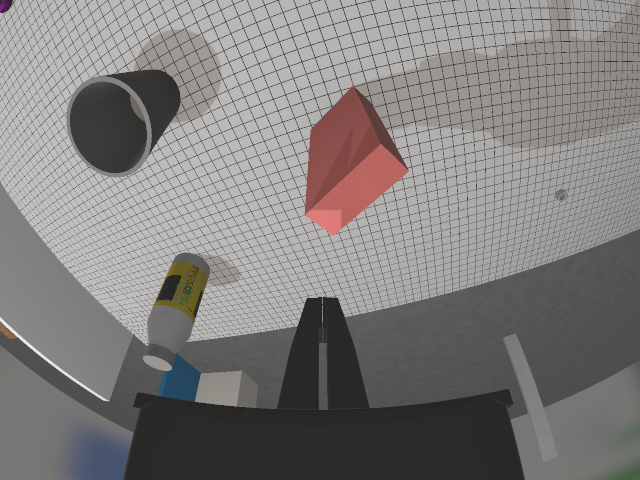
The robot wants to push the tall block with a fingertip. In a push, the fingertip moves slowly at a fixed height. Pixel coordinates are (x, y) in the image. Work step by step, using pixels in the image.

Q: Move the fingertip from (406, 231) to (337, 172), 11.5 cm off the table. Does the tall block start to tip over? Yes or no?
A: Center of mass: (345, 143)
The push is 11.5 cm up, and the edge of the base is 1.0 cm past the center of mass.
Tipping takes table friction over about 0.1, and most tables have more.
Answer: Yes
